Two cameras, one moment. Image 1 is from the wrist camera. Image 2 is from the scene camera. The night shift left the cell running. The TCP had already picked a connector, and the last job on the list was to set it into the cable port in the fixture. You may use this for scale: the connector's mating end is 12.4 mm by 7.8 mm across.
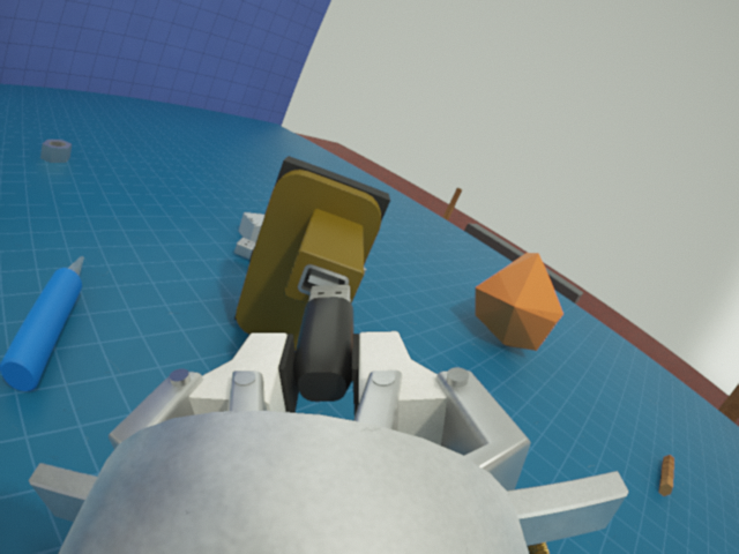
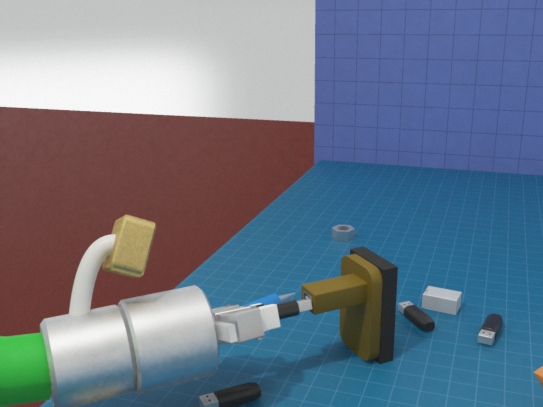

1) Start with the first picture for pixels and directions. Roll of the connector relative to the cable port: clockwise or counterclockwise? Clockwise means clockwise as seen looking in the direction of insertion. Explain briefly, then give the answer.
Across its tip, its midline runs from (312, 296) to (350, 295)
Matched to the cable port, that would run from (313, 289) to (348, 301)
So it's rolled about 23° counterclockwise
Answer: Counterclockwise

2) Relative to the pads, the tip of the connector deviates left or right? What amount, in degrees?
Left, 1°

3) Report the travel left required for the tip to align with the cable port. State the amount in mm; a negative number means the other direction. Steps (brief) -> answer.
Tip at (331, 295), cable port at (323, 284)
Gap along the axis ≈ 1.3 mm
Pushed straight in, it lands at (331, 293)
Its miss has a component of 9.6 px right
Scale that way ≈ 3.01 px/mm
Offset = 9.6 / 3.01 = 3.2 mm
Answer: 3.2

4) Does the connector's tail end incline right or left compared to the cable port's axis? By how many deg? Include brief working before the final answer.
Tip at (331, 295)
30 mm back along its center line: (325, 347)
If it were straight, that would be at (324, 347)
The difference has a component of 1.2 px right
At about 3.73 px/mm, that's 1.2 / 3.73 = 0.3 mm
Its tail end leans asin(0.3 / 30) = 1° that way, so its tip points left
Answer: Right, 1°

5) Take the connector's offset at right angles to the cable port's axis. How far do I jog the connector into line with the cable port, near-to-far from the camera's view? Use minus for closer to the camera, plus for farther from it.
-3.0 mm

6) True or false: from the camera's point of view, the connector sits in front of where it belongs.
False
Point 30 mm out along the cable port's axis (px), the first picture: (314, 333)
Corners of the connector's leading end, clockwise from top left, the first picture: (311, 285), (349, 284), (350, 305), (313, 306)
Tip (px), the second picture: (308, 304)
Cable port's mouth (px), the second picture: (307, 299)
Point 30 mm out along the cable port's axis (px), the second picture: (274, 307)
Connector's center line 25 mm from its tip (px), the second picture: (280, 310)
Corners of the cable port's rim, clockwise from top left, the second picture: (303, 291), (311, 298), (311, 307), (303, 301)
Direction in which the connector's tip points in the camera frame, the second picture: [0.90, -0.15, 0.41]
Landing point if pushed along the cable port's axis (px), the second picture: (309, 304)

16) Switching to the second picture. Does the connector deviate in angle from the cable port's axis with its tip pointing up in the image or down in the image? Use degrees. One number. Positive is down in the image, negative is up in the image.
0

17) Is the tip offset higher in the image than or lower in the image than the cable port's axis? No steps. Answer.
Lower

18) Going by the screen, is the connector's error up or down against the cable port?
The error is down on the screen.
